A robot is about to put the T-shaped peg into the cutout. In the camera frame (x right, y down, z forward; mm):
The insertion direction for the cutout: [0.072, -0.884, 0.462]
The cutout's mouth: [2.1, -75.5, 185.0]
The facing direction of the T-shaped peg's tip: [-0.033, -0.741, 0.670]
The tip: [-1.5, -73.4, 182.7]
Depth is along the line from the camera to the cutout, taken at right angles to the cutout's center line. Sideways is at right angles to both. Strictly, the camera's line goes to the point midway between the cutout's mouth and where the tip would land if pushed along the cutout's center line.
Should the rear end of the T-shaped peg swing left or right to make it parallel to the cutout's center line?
Left
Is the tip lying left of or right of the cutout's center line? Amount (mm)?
3.5 mm left
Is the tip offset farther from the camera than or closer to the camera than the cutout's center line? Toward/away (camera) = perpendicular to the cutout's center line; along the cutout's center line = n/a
Closer
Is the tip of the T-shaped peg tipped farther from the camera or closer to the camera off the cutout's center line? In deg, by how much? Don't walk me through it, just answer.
15.0 degrees farther
